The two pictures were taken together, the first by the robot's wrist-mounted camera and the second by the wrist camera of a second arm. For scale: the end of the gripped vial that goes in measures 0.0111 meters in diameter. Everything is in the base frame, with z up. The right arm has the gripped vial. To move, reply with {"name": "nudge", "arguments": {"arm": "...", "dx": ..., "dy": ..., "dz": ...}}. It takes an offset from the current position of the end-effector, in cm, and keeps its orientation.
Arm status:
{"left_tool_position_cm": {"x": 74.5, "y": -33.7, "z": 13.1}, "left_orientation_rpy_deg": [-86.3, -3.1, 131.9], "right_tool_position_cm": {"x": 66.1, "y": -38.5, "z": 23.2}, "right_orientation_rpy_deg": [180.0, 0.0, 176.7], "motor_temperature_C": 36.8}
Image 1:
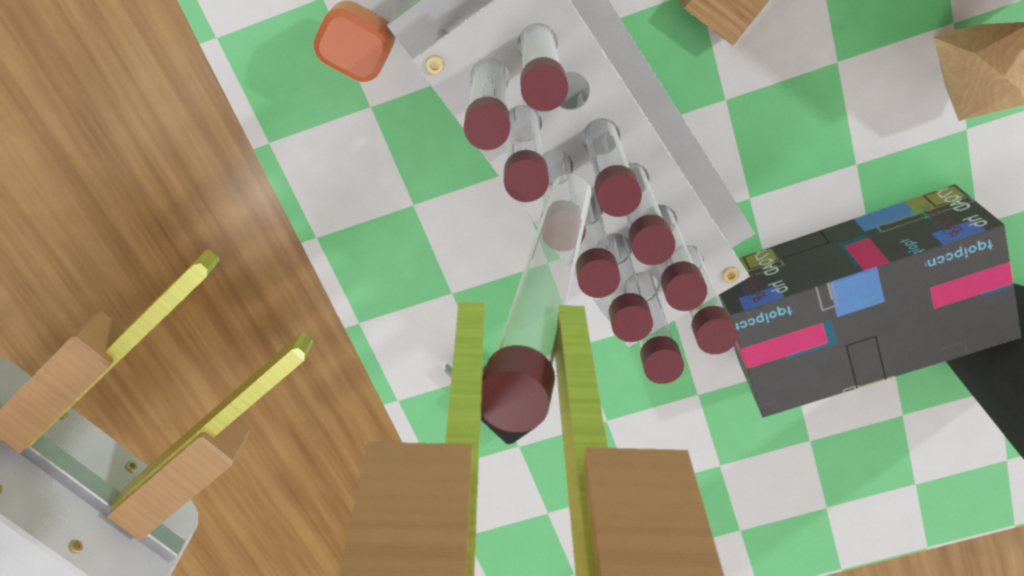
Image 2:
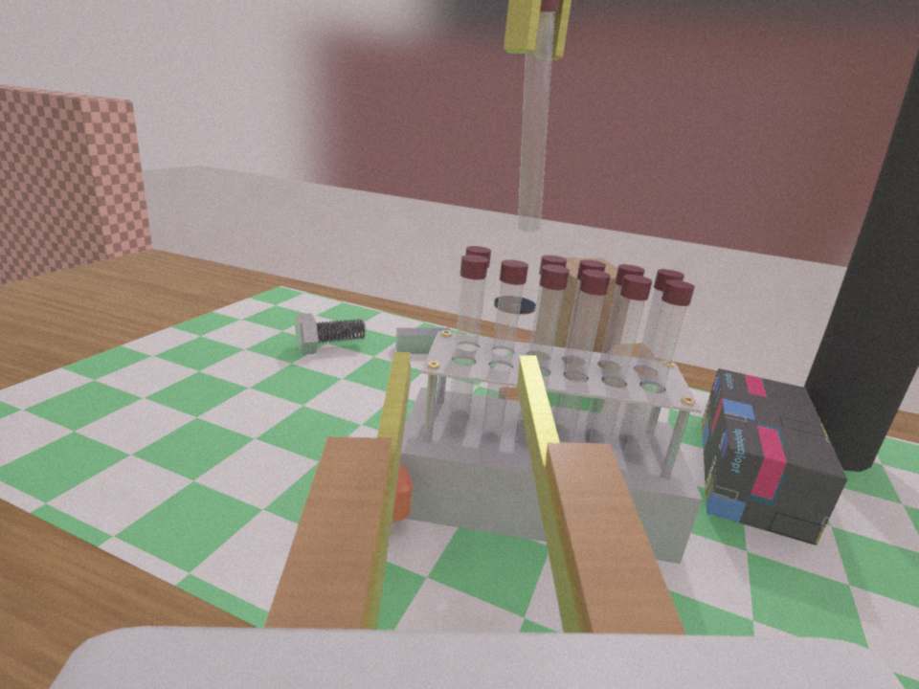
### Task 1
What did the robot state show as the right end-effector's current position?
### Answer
{"x": 66.1, "y": -38.5, "z": 23.2}

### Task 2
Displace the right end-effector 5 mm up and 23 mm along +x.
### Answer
{"name": "nudge", "arguments": {"arm": "right", "dx": 2.3, "dy": 0.0, "dz": 0.5}}
